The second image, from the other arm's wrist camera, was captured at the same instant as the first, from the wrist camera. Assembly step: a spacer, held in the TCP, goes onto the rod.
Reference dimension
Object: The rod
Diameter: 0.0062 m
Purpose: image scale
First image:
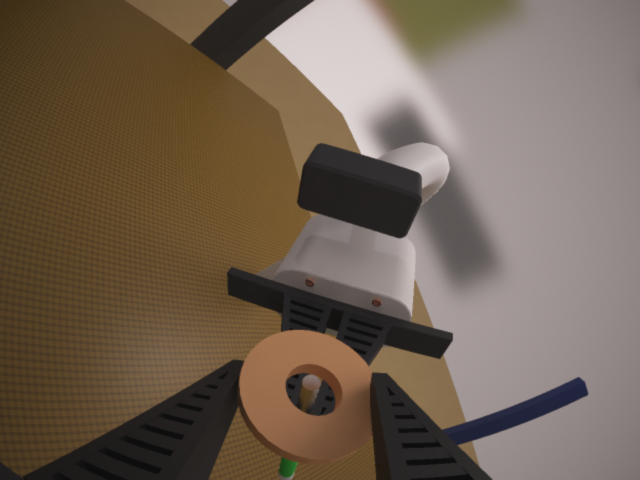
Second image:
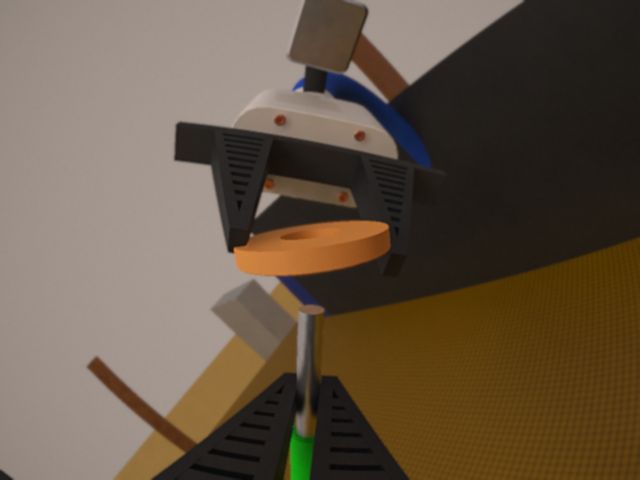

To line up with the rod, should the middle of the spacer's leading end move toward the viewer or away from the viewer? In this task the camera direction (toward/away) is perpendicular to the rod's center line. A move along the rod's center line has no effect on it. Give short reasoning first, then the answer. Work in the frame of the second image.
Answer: The second image: leading end at (313, 253), rod at (311, 309)
The first image: leading end at (308, 397), rod at (311, 382)
Let g be the gap along the axis, d the offset away from the second image's camera, and s the offset to the right in the second image
s ≈ -0.2 mm
In the second image it looks 14.7 mm out along the axis: 0.93 g + 0.36 d = 14.7
In the first image it looks -4.4 mm out along the axis: 0.53 g - 0.85 d - 0.01 s = -4.4
Solving: g = 11.1 mm, d = 12.1 mm
Final answer: toward
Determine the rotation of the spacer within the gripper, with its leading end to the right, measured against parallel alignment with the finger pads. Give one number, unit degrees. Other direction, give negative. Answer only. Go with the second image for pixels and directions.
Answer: 17
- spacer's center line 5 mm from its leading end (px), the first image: (314, 389)
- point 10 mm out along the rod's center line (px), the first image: (315, 366)
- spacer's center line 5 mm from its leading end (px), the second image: (310, 235)
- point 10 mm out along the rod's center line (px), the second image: (313, 268)
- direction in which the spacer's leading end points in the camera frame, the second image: [0.12, 0.98, 0.17]
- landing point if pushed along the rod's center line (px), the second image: (311, 293)
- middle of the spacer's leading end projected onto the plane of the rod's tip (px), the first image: (304, 413)
